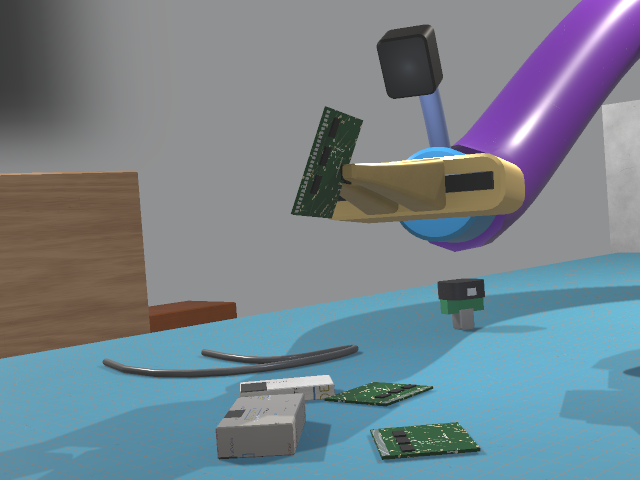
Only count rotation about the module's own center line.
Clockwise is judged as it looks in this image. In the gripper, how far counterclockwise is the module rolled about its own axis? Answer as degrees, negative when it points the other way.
-22
